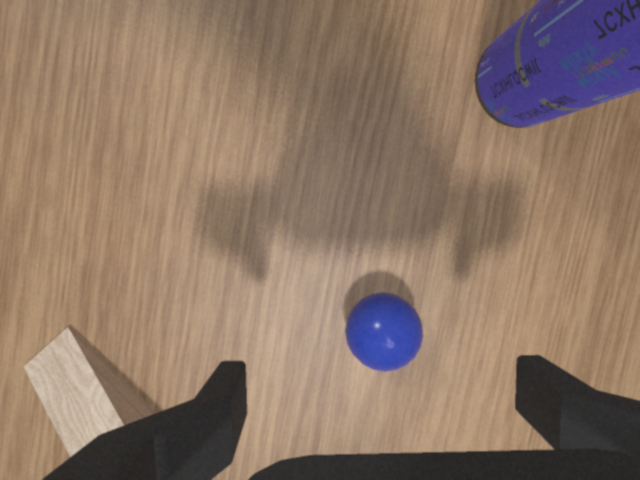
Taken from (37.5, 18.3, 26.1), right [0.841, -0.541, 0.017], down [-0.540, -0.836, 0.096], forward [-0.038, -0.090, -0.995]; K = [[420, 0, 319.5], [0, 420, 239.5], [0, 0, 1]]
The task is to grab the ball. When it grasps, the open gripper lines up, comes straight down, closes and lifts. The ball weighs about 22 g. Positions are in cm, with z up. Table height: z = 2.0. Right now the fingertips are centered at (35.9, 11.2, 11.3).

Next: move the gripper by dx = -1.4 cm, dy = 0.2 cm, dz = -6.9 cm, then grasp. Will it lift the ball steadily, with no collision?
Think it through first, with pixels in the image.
Open fingertips: (242, 341) and (428, 338)
Their height above the table: 2.4 cm
Way in: clear.
The fingers overlap it by 1.8 cm from their tips.
Width at the pads: 4.0 cm
Once gripped, the pads press on it about 10° from head-on.
Weight: about 22 g
Center of mass: (383, 331), 0.3 cm horizontally from the middle of where it's gripped
The pads can hold that.
Answer: Yes

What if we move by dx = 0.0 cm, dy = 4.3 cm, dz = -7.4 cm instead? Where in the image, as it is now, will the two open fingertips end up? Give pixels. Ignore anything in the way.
(223, 261) and (408, 258)

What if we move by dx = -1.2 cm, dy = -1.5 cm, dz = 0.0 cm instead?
(243, 438) and (509, 432)
